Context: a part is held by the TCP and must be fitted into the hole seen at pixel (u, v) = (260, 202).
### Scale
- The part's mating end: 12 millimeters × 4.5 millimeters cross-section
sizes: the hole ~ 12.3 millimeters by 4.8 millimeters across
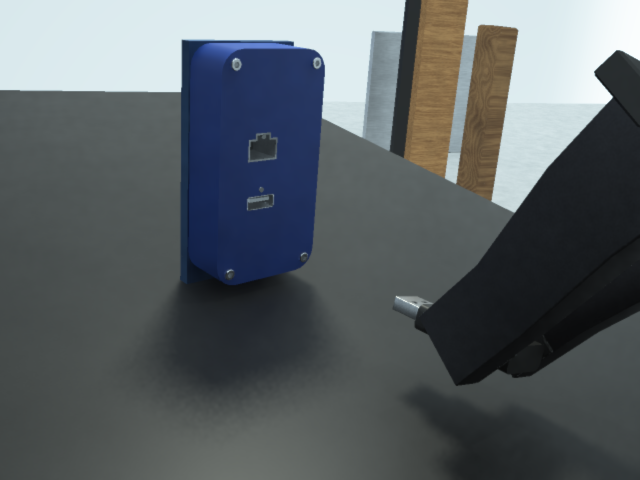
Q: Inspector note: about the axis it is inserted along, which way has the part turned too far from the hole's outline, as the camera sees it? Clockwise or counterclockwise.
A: clockwise

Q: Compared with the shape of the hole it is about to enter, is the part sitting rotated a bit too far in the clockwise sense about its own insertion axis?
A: Yes

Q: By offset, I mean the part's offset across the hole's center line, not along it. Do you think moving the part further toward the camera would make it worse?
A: No

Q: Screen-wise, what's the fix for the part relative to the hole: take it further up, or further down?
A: Take it further up on the screen.
